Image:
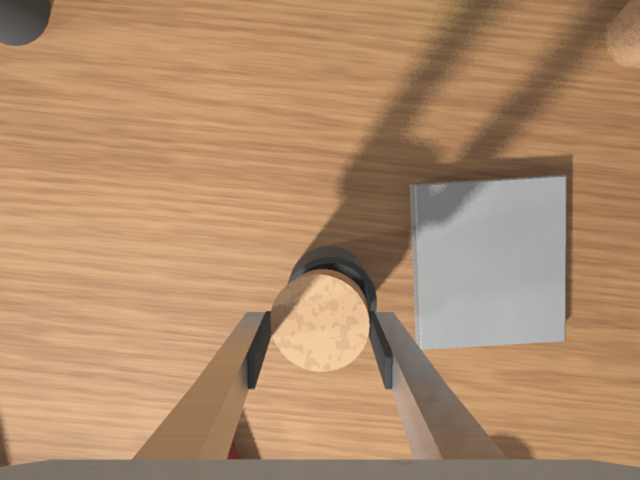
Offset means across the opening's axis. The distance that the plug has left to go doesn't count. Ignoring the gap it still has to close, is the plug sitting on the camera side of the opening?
Yes
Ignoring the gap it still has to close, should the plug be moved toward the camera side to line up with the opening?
No
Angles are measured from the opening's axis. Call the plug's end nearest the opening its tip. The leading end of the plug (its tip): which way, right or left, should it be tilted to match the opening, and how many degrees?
Left, 8°
